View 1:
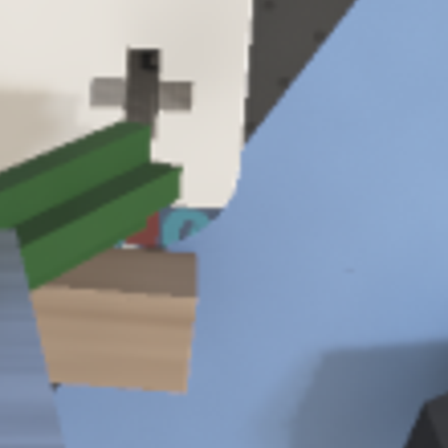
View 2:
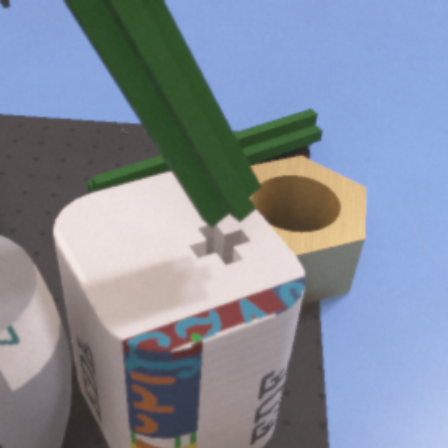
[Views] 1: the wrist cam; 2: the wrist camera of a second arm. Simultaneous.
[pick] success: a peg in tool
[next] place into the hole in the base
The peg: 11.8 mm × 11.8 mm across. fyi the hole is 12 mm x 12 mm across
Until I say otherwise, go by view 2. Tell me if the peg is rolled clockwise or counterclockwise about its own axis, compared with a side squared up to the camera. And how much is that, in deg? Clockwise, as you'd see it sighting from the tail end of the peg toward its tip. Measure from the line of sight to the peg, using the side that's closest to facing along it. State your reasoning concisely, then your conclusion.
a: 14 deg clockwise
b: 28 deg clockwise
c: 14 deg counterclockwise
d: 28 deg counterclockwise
Across its tip, its midline runs from [207, 225] to [257, 184]
Square to the camera, that would run from [205, 222] to [260, 187]
So it's rolled about 14° counterclockwise
=> c
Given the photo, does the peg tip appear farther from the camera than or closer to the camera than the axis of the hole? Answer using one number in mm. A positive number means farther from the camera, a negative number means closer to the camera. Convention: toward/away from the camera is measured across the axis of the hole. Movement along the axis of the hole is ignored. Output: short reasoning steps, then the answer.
View 2: tip at [232, 205], hole at [220, 243]
View 1: tip at [135, 173], hole at [141, 94]
Let g be the gap along the axis, d the offset away from view 2's camera, and s the offset to the right in view 2
s ≈ 1.8 mm
In view 2 it looks 7.0 mm out along the axis: 0.75 g + 0.66 d - 0.01 s = 7.0
In view 1 it looks 8.8 mm out along the axis: 0.46 g - 0.77 d + 0.45 s = 8.8
Solving: g = 12.1 mm, d = -3.1 mm
=> -3.1
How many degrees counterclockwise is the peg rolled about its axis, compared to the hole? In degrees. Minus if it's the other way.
3
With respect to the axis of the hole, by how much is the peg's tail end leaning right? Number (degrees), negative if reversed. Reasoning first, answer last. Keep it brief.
Tip at [232, 205]
30 mm back along its center line: [149, 61]
If it were straight, that would be at [247, 41]
The difference has a component of 96.5 px left
At about 6.65 px/mm, that's 96.5 / 6.65 = 14.5 mm
Its tail end leans asin(14.5 / 30) = 29° that way, so its tip points right
=> -29
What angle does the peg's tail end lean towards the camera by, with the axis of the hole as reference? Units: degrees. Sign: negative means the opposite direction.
2
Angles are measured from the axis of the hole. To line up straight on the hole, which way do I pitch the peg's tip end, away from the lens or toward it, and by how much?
Toward the lens, 2°
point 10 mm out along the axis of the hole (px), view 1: [138, 135]
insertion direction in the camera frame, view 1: [0.00, -0.45, 0.89]
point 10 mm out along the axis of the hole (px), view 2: [223, 202]
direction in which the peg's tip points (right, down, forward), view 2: [0.44, 0.54, 0.72]
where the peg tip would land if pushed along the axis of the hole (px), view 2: [228, 255]
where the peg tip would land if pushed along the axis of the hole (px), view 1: [139, 121]
